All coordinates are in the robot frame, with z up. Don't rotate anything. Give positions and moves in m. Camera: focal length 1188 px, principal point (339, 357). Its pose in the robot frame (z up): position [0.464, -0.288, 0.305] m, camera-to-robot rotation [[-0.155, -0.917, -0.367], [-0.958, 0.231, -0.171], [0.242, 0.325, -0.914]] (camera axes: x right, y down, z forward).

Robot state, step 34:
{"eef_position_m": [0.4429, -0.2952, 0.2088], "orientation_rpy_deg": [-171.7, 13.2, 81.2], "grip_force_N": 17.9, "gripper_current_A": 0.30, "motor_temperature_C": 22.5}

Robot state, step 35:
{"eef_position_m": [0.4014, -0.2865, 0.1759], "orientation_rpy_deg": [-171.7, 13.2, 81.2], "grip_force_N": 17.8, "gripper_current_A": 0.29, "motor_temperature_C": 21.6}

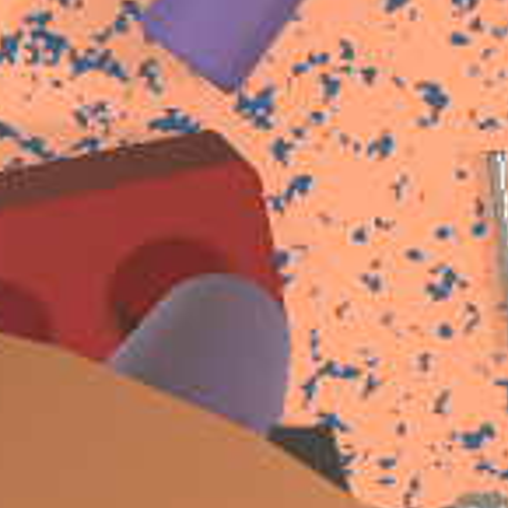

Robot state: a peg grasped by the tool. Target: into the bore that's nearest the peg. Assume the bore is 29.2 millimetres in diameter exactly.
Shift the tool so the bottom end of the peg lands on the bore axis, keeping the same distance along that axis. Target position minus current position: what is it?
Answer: [-0.0009, 0.0050, 0.0000]
